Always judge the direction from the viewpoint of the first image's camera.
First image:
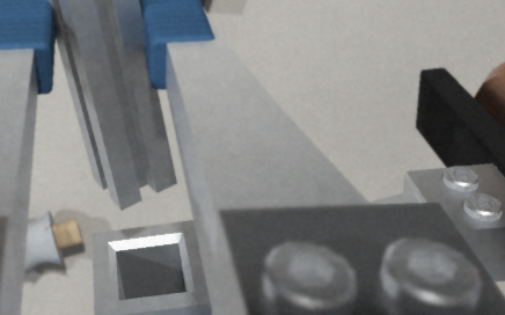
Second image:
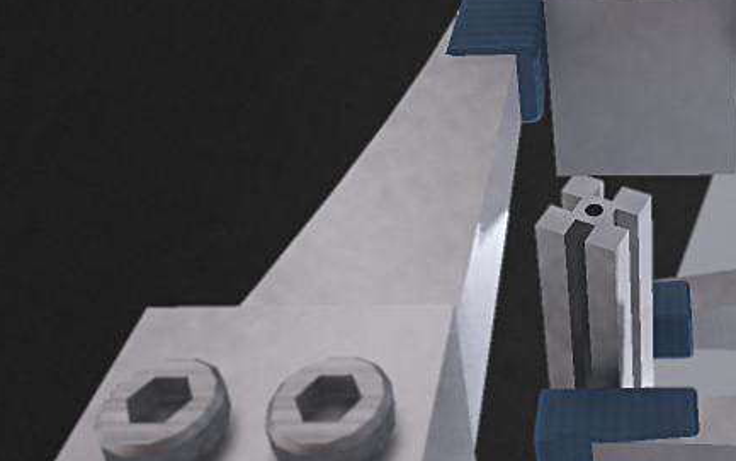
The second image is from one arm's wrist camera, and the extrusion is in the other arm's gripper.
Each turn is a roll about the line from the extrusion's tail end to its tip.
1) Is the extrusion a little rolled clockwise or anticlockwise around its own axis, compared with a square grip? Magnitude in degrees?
23.9 degrees anticlockwise
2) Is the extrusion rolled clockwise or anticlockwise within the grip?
anticlockwise
